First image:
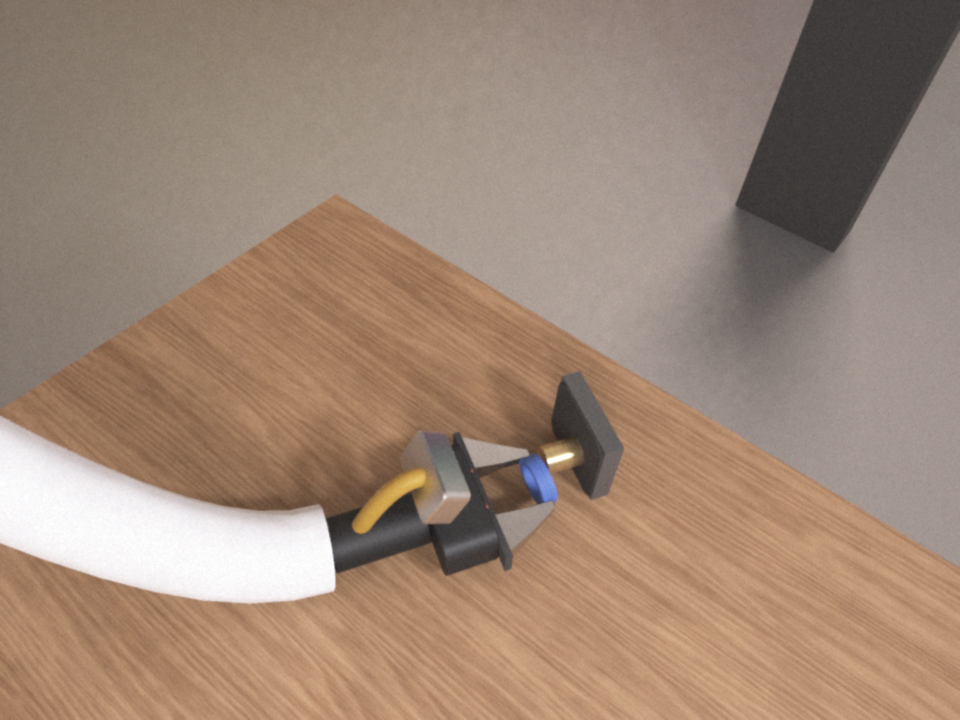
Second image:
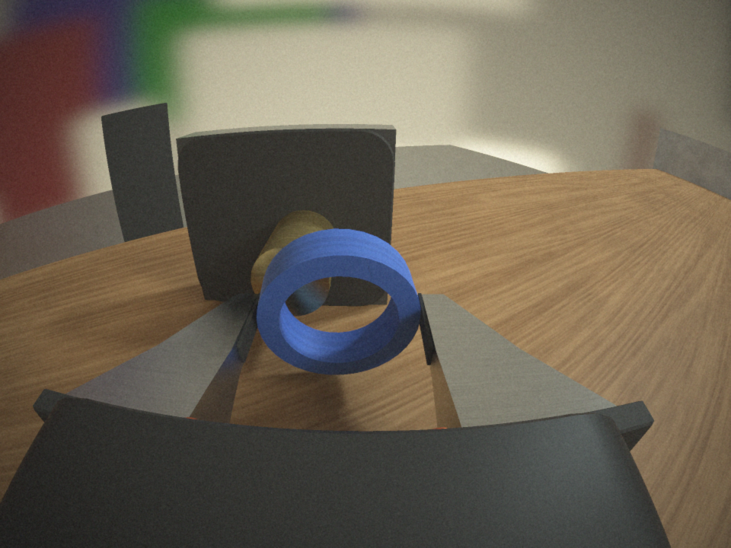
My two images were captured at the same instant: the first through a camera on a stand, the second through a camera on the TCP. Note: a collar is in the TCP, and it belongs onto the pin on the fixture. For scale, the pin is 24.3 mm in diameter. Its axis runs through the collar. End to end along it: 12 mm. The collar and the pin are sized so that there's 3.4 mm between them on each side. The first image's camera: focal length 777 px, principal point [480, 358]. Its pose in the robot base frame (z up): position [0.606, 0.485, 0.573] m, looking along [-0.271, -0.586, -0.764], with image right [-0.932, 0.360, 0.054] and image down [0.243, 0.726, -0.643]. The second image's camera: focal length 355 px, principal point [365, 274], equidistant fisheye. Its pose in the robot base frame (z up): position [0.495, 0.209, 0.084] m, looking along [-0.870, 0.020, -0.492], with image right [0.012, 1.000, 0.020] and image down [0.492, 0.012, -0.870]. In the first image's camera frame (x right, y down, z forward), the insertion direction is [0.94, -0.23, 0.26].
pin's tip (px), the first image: [542, 460]
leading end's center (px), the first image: [544, 477]
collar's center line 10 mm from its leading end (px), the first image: [533, 482]
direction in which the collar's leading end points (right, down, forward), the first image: [0.90, -0.38, 0.23]
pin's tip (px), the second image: [289, 283]
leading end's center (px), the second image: [337, 294]
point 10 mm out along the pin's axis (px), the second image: [283, 302]
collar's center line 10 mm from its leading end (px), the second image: [338, 318]
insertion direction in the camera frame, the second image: [0.00, -0.49, 0.87]
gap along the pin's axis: 4.7 mm
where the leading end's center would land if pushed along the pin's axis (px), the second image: [338, 285]
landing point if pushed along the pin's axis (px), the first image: [550, 475]

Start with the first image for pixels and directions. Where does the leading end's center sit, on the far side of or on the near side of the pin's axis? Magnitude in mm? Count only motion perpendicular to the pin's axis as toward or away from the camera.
near side, 6.7 mm

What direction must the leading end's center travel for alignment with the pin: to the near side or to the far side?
far side

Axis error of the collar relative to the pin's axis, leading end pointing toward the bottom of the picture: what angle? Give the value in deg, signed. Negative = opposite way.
-8

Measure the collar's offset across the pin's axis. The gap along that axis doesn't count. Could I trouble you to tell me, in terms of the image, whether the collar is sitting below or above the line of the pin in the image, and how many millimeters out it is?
Below, 13.2 mm

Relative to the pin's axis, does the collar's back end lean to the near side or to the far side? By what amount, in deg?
far side, 4°
